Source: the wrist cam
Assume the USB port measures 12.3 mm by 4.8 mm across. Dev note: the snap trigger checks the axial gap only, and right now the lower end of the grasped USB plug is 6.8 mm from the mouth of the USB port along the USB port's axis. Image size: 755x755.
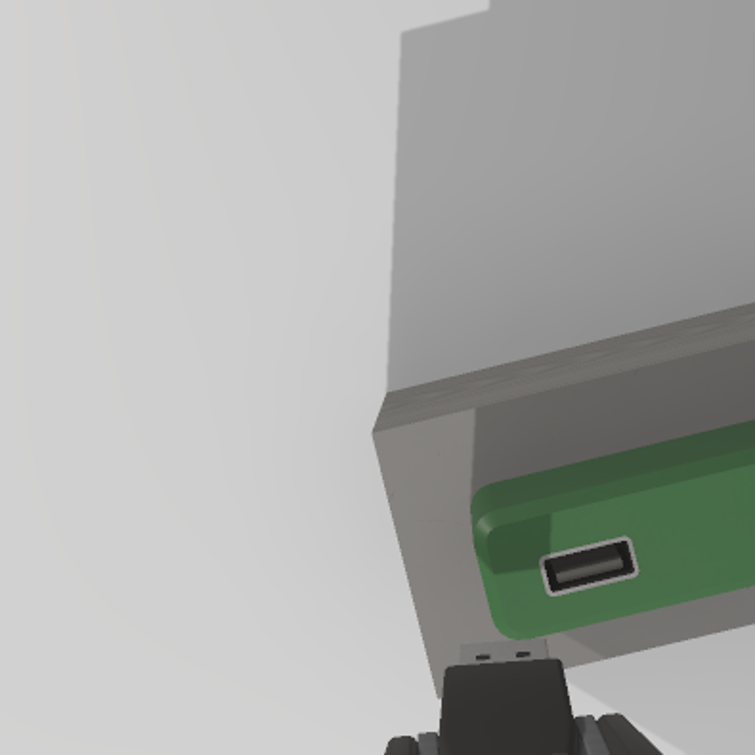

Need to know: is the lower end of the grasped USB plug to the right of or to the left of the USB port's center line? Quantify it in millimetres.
Left, 14.8 mm

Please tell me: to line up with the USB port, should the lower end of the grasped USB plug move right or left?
Right
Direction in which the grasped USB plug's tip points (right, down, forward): [0.06, 0.02, 1.00]

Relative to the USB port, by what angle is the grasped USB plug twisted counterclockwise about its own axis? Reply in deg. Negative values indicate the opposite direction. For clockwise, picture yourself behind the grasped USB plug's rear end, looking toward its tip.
-8

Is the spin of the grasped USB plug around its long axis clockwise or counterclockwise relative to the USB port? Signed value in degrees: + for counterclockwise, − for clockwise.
-8
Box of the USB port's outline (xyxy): [542, 539, 635, 592]

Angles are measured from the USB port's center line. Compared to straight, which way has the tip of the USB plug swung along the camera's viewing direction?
Away from the camera

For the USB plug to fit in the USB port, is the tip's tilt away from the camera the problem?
Yes
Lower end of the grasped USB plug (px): (503, 657)
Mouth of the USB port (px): (588, 566)

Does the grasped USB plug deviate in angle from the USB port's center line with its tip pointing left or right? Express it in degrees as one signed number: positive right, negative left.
2
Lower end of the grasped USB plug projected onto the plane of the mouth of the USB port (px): (500, 638)

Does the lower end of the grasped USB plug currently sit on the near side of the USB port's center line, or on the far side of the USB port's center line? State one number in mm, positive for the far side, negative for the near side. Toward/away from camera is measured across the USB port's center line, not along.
6.7
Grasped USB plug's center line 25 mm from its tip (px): (508, 739)
